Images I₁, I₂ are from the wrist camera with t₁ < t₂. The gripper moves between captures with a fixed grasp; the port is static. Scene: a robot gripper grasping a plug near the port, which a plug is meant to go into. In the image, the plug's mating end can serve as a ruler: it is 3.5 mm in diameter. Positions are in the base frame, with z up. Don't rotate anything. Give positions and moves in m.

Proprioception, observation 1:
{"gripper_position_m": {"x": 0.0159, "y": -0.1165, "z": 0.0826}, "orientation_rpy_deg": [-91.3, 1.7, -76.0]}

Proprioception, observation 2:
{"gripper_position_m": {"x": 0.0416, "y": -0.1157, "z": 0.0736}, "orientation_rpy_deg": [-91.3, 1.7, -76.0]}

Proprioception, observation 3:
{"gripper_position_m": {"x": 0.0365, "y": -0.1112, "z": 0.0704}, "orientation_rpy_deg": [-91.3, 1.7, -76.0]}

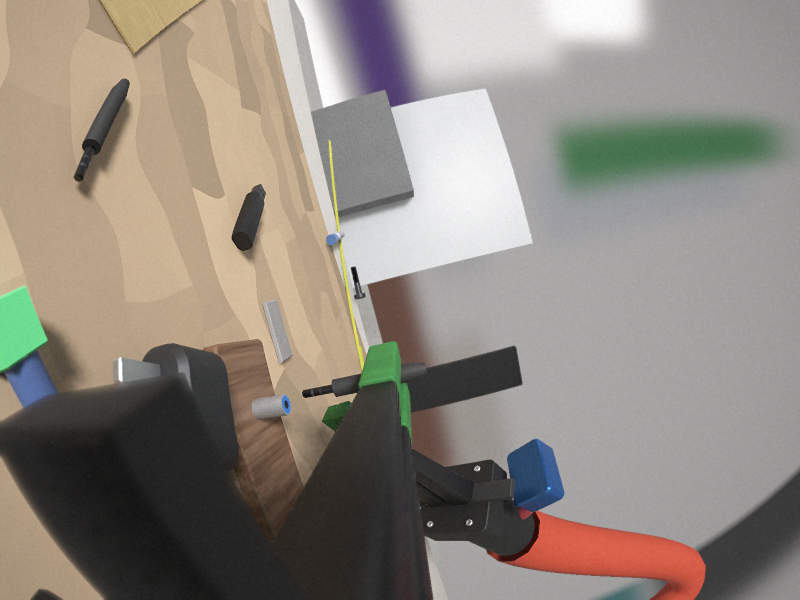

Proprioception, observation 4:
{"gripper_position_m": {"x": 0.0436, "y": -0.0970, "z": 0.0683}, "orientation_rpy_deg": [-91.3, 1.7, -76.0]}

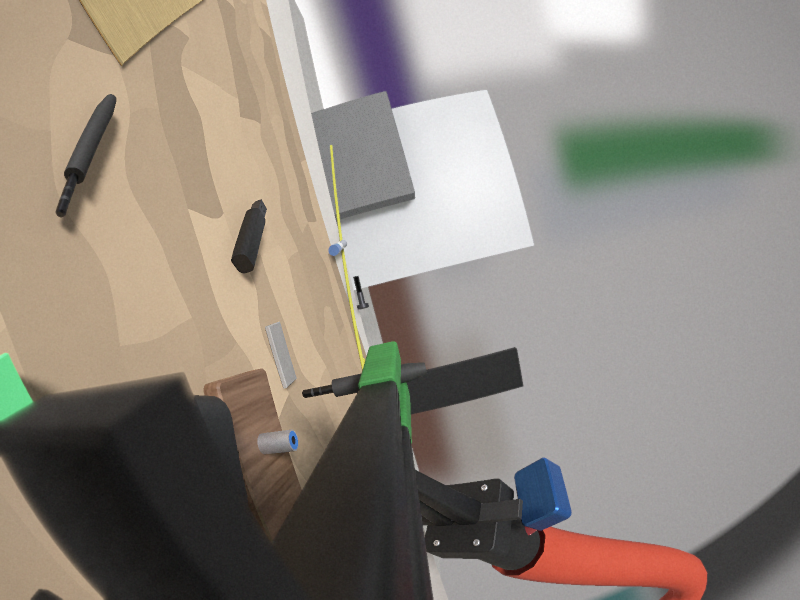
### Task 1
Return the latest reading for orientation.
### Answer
[-91.3, 1.7, -76.0]
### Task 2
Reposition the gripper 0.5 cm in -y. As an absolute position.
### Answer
{"x": 0.0436, "y": -0.1020, "z": 0.0683}
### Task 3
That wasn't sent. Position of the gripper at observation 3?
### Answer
{"x": 0.0365, "y": -0.1112, "z": 0.0704}
